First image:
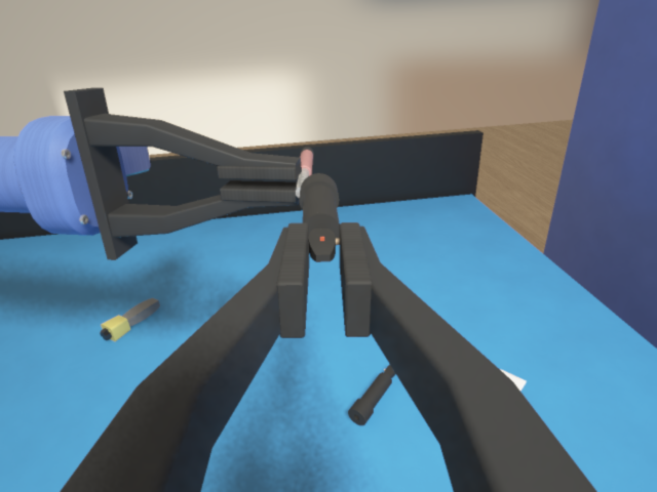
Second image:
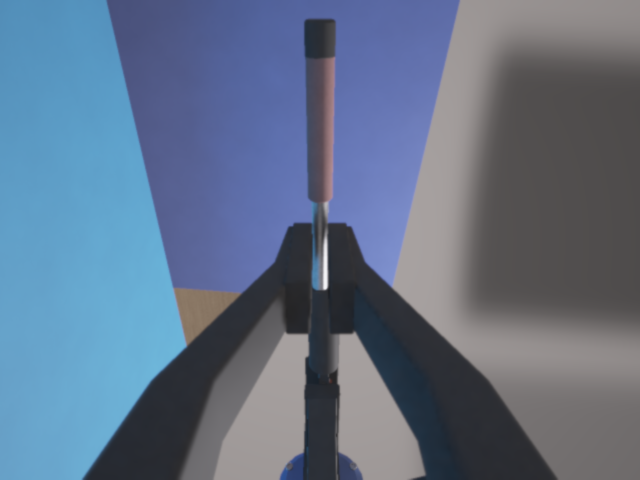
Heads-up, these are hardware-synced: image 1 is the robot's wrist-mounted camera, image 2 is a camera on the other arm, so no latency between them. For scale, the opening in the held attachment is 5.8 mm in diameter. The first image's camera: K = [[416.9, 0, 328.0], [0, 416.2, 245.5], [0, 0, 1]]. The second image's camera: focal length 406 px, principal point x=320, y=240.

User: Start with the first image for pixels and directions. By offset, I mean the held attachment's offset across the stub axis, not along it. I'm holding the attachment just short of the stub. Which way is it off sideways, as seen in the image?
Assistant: Right.
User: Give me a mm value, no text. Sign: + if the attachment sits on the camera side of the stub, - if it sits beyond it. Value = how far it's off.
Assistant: 2.3
